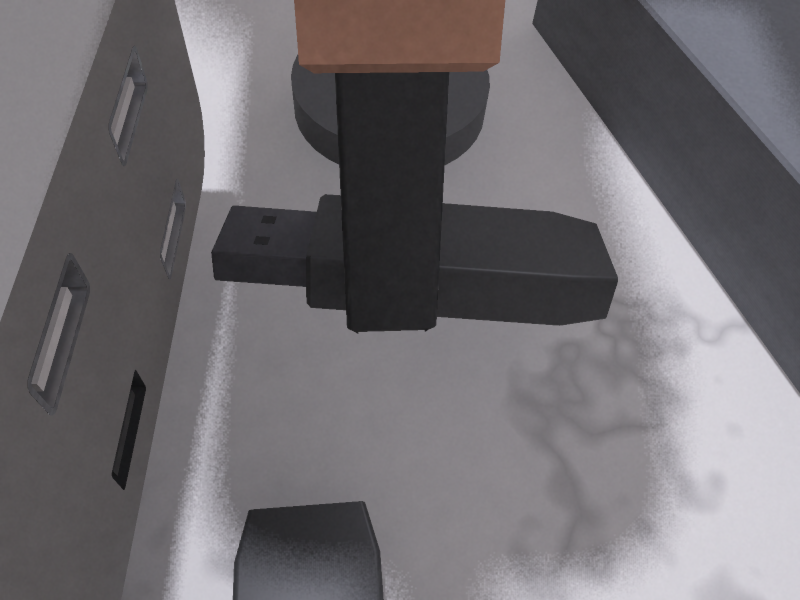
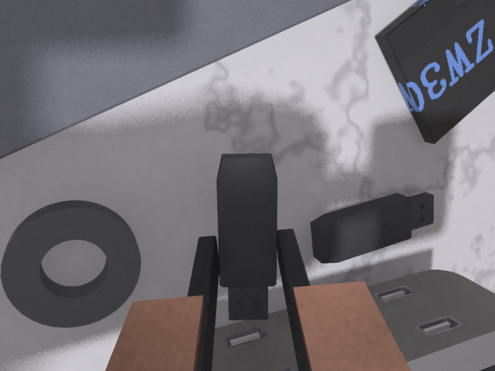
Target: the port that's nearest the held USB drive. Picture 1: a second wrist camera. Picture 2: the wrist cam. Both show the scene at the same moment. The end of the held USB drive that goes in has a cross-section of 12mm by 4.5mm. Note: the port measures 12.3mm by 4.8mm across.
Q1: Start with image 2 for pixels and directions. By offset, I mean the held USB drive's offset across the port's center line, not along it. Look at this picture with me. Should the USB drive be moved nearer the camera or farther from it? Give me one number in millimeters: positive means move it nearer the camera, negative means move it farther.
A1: +1.2 mm

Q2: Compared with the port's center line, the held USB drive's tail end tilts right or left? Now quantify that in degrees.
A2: right, 2.6 degrees

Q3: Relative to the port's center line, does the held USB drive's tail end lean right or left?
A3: right

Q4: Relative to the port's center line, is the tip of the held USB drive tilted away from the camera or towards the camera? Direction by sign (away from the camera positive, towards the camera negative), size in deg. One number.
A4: -2.0

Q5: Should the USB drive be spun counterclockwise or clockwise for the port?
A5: Counterclockwise

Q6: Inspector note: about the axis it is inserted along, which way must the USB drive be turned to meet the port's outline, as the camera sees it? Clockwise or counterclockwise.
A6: counterclockwise
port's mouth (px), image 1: (173, 228)
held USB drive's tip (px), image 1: (222, 241)
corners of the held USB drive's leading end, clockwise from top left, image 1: (231, 204), (233, 232), (213, 281), (210, 251)
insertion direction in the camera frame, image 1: [-1.00, -0.02, -0.04]
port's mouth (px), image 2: (245, 336)
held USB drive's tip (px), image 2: (248, 316)
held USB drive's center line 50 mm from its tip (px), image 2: (246, 157)
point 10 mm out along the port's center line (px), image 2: (244, 308)
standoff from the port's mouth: 6.5 mm
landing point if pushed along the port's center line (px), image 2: (249, 334)
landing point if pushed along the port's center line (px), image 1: (172, 240)
